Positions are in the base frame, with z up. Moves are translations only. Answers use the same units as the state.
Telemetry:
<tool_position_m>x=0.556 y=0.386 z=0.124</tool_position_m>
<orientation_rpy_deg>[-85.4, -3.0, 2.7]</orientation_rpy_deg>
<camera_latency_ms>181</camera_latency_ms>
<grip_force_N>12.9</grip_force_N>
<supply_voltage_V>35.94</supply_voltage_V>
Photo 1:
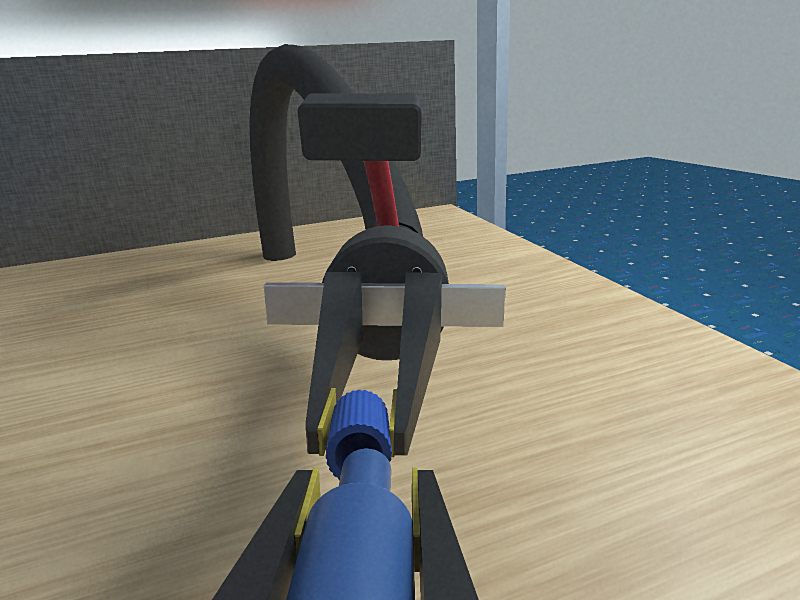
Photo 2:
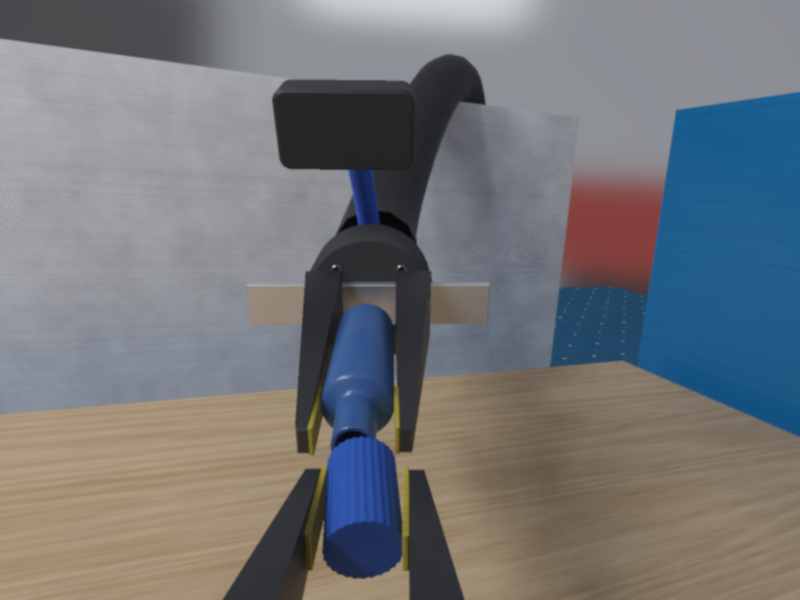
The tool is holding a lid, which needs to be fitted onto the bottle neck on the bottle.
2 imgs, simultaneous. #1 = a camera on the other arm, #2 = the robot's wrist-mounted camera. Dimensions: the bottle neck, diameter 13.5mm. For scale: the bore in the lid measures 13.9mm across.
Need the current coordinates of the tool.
x=0.556 y=0.386 z=0.124
